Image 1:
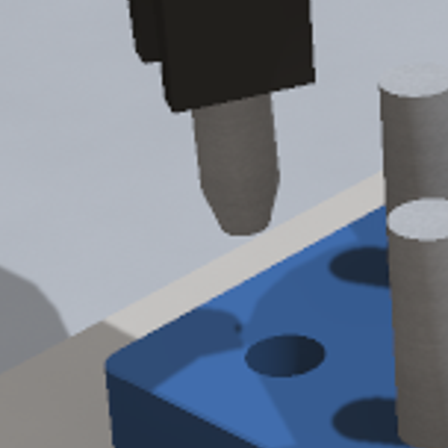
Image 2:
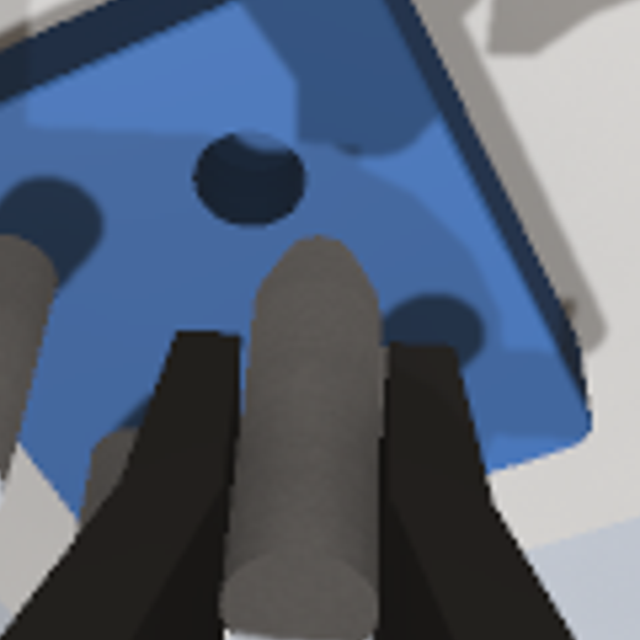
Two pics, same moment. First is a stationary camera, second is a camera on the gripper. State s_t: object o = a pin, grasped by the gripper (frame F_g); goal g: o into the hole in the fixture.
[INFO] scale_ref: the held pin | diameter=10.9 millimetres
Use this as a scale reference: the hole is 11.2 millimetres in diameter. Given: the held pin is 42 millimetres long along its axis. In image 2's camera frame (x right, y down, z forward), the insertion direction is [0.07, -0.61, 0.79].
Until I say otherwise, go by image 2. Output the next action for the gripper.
Tilt the pin's rear end 2 deg farther from the camera, pivoting on its tip. Move the pin 7 mm left and 3 mm farther from the camera. Then push it straight in.
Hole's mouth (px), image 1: [285, 355]
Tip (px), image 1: [245, 223]
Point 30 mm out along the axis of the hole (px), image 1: [271, 164]
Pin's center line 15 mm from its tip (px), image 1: [234, 127]
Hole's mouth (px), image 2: [249, 180]
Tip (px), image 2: [319, 268]
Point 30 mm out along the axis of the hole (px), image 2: [229, 371]
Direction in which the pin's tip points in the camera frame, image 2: [0.08, -0.58, 0.81]
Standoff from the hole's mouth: 18 mm
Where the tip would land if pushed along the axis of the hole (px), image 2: [323, 161]
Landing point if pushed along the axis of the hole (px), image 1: [253, 334]
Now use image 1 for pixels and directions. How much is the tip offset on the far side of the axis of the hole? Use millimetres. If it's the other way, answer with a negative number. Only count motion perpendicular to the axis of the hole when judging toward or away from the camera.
+6
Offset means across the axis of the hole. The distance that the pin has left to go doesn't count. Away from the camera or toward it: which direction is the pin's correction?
Toward the camera.
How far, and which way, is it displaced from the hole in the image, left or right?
4 mm left
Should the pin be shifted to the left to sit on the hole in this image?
No
